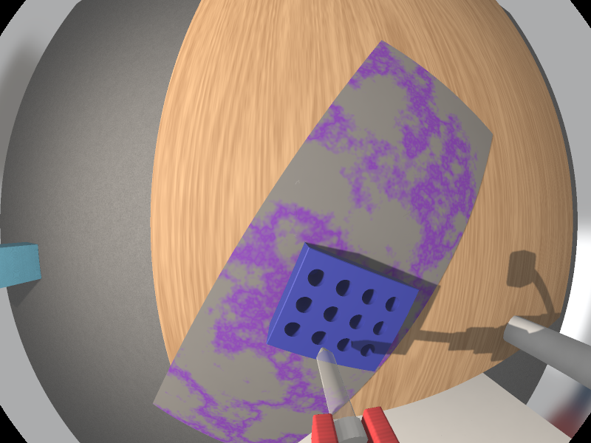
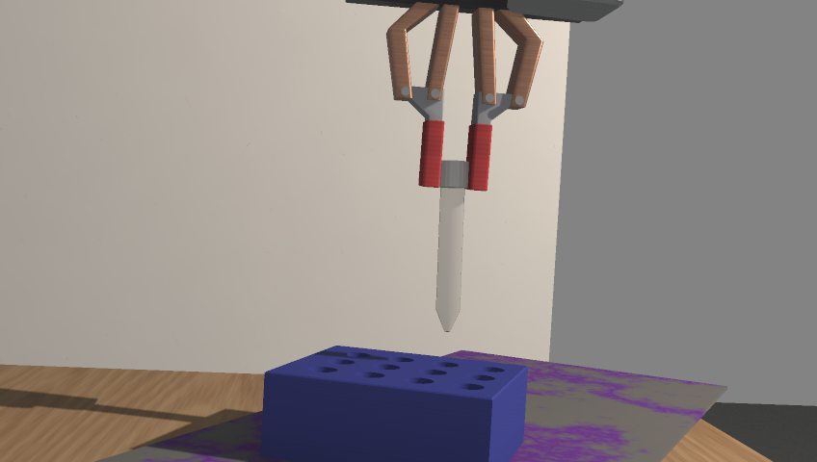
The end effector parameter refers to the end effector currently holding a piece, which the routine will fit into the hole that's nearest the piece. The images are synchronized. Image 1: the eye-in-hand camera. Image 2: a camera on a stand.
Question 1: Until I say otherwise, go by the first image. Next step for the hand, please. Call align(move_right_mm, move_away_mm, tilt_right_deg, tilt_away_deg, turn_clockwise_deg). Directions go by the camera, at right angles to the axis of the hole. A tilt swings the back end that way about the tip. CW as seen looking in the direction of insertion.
align(0.1, -0.1, 0, -2, 0)
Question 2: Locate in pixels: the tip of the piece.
(322, 348)
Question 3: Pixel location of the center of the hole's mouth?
(319, 338)
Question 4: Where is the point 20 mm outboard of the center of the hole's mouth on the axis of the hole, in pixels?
(323, 350)
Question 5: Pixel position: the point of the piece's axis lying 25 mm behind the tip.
(328, 368)
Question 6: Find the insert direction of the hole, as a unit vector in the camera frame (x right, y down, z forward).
[-0.04, 0.00, 1.00]
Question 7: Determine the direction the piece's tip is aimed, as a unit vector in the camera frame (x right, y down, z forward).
[-0.06, -0.03, 1.00]
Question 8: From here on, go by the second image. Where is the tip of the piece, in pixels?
(447, 331)
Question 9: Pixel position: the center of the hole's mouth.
(445, 364)
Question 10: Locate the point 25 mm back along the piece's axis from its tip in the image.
(449, 283)
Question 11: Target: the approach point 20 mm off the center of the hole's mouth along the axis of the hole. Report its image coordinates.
(447, 326)
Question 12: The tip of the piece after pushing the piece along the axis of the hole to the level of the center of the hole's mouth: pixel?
(445, 364)
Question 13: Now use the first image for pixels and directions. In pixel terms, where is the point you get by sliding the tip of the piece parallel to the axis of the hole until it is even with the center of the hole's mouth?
(319, 338)
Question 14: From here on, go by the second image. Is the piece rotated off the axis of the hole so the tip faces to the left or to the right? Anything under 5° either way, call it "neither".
neither
